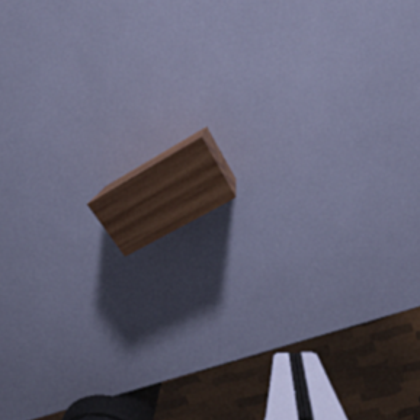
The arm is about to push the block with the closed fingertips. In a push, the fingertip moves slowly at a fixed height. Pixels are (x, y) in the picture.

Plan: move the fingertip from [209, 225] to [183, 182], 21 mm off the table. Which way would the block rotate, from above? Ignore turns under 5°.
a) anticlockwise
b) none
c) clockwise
a
